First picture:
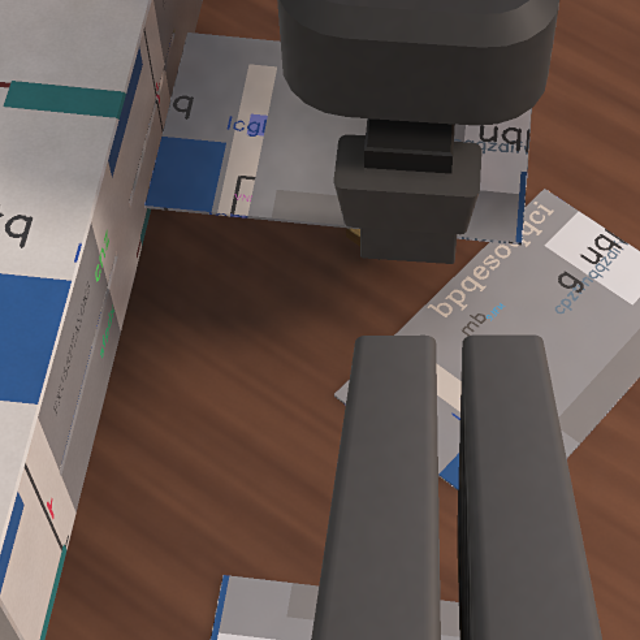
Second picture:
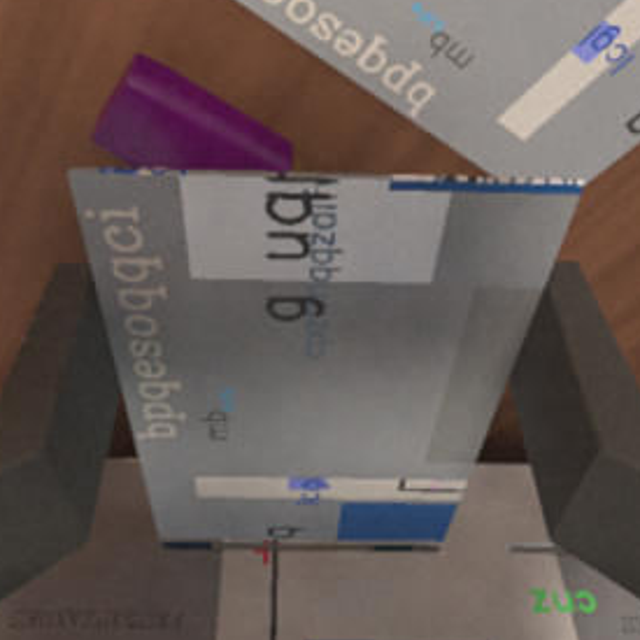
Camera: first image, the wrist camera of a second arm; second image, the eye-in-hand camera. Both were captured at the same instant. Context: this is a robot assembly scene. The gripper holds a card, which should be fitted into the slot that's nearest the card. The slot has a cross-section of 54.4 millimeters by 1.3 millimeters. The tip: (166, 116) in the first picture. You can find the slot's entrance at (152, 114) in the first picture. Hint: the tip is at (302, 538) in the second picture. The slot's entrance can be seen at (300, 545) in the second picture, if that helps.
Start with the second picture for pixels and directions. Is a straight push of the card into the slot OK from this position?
Yes. It's lined up and straight, so guide it straight in.

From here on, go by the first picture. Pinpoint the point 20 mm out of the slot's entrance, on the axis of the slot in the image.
(236, 123)

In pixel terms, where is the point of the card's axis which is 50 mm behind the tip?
(376, 137)

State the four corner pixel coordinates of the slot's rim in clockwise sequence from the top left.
(173, 32), (174, 36), (130, 203), (130, 200)

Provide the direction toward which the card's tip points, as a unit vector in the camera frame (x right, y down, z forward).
[-0.99, -0.10, 0.02]

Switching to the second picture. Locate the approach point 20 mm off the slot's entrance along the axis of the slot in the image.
(304, 495)

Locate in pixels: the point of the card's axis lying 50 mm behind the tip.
(313, 381)

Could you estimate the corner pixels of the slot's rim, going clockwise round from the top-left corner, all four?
(165, 540), (434, 544), (435, 550), (164, 547)

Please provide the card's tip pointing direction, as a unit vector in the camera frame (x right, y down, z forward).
[-0.03, 0.70, 0.71]

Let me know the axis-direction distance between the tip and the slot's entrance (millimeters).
3.4 mm

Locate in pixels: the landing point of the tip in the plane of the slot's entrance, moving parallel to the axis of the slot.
(301, 545)

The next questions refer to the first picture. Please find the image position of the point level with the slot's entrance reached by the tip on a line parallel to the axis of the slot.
(152, 115)
